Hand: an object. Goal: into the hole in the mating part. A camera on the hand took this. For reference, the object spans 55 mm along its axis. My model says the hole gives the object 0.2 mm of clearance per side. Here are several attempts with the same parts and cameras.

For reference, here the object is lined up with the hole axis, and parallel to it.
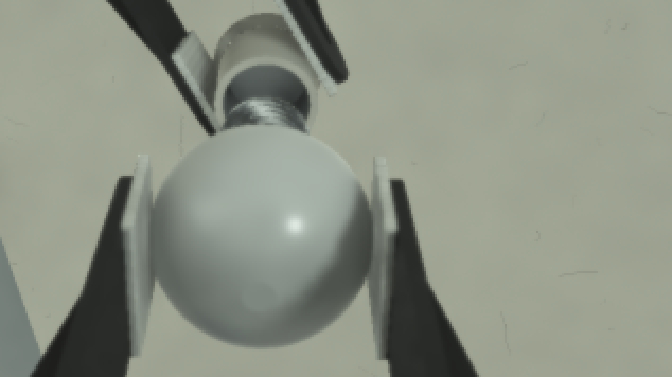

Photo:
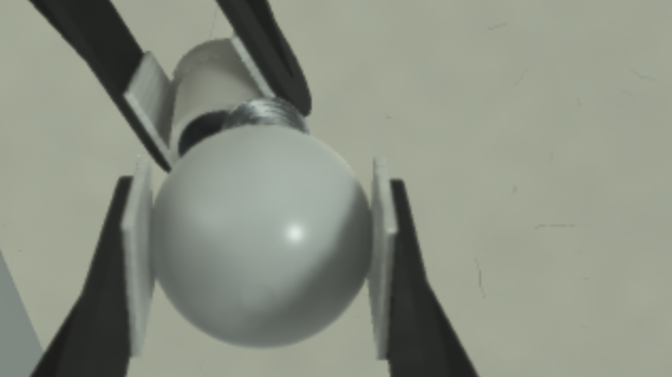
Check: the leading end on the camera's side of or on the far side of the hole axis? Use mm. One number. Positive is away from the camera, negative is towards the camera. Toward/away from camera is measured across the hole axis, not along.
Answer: -4.3
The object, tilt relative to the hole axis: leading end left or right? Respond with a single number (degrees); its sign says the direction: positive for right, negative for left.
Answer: 1
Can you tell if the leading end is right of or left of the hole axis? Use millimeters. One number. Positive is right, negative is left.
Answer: 7.7
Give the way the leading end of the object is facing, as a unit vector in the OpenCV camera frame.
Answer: [0.01, -0.47, 0.88]
